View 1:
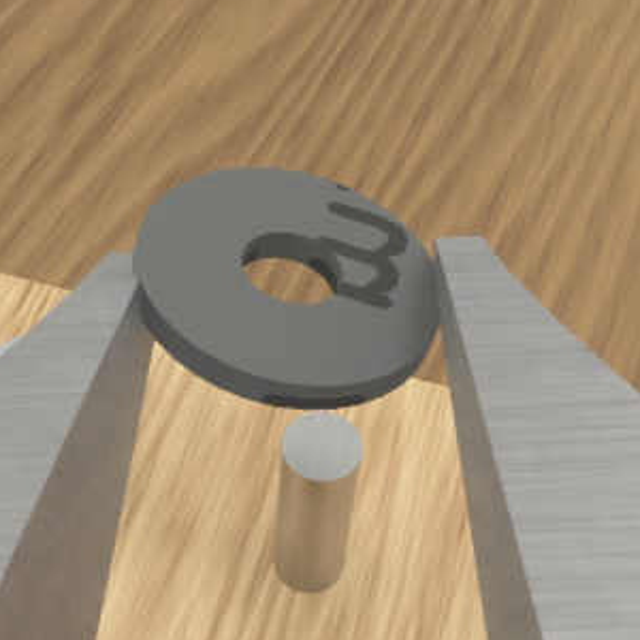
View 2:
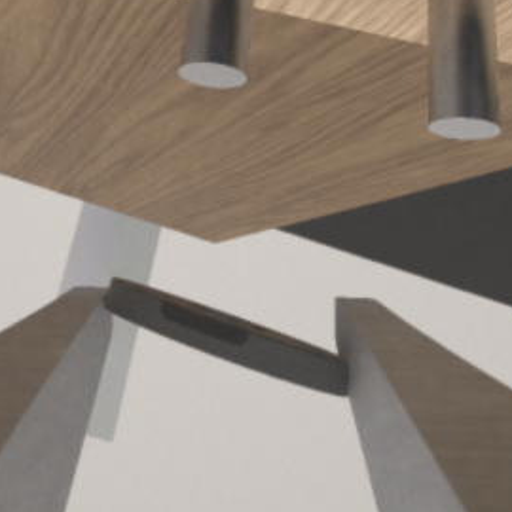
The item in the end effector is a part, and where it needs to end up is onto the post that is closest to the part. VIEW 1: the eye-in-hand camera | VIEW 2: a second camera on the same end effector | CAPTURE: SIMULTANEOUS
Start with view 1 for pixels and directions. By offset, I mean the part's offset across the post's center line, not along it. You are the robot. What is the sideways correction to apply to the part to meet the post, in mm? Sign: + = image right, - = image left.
+6.8 mm
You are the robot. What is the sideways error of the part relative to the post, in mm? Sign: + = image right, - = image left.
-6.8 mm
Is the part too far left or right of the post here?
left
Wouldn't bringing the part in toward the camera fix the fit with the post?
No
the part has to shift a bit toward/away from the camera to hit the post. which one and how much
away, 4.1 mm
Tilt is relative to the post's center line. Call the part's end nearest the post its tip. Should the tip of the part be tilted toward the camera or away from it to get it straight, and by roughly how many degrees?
Away from the camera, 8°
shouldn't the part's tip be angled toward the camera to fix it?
no
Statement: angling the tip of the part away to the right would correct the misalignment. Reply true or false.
true
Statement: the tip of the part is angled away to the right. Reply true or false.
false
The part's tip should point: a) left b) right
b
